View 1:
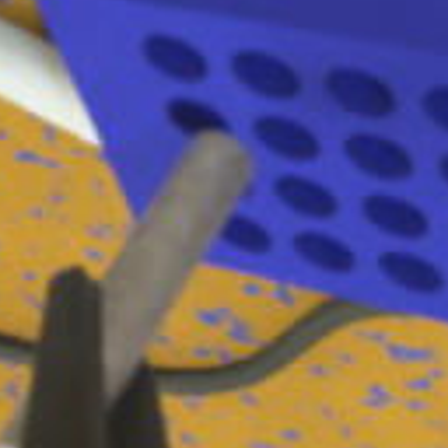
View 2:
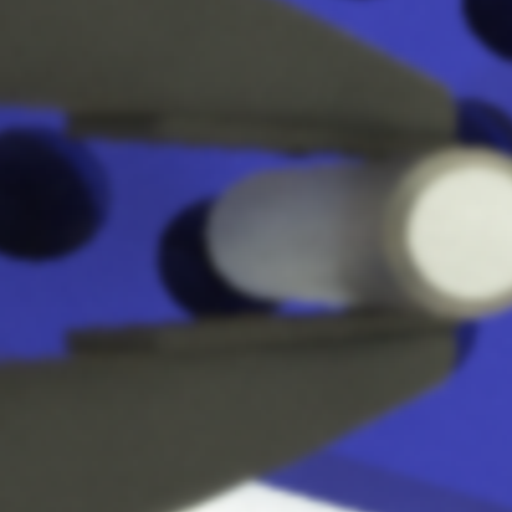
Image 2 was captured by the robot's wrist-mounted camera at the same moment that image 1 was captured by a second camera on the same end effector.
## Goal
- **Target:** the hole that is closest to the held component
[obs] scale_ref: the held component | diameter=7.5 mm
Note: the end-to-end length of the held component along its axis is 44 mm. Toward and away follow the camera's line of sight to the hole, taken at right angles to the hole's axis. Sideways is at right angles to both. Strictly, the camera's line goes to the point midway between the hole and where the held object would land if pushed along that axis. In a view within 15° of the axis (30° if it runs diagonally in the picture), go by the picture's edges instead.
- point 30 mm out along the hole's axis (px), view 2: (366, 176)
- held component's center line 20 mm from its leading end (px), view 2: (354, 233)
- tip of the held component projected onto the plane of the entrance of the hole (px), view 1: (263, 75)
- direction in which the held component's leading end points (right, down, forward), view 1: [0.44, -0.56, 0.70]
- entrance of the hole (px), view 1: (264, 75)
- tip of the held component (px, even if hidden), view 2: (276, 233)
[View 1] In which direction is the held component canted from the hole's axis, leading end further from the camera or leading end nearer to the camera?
further
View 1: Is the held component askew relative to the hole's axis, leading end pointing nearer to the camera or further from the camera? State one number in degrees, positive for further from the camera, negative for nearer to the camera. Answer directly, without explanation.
8
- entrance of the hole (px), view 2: (230, 260)
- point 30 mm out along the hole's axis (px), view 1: (152, 303)
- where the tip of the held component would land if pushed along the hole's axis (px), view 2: (232, 260)
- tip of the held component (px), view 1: (226, 151)
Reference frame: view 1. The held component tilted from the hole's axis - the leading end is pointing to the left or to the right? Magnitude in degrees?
5° right
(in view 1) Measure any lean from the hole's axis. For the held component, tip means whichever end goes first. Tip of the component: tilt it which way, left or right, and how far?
5° to the left
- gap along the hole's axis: 0.011 m
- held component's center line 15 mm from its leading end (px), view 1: (162, 252)
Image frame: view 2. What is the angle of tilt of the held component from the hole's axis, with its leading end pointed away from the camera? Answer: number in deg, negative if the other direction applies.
7
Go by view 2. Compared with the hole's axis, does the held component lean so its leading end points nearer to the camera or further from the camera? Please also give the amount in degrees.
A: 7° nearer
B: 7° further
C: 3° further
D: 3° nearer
B
